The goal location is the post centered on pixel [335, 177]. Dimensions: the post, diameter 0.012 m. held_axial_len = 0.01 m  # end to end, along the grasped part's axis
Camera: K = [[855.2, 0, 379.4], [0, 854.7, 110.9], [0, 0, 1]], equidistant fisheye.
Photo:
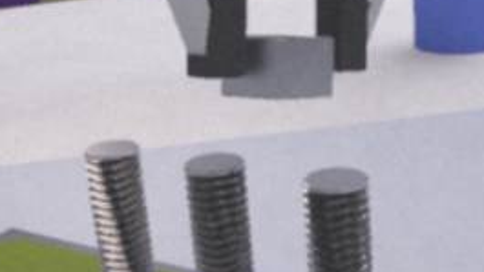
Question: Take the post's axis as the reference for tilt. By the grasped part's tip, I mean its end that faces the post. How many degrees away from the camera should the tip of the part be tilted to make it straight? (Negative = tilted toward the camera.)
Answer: 9°
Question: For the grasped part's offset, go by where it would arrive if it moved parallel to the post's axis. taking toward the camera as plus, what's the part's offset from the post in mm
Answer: -9.5 mm
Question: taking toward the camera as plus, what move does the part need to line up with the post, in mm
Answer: +9.5 mm
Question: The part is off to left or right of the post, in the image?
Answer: Left
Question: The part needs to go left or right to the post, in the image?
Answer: Right
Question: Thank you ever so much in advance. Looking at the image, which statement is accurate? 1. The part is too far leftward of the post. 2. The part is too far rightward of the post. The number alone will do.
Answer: 1
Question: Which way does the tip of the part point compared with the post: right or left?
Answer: Left
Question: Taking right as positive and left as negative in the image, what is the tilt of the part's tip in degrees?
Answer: -4°
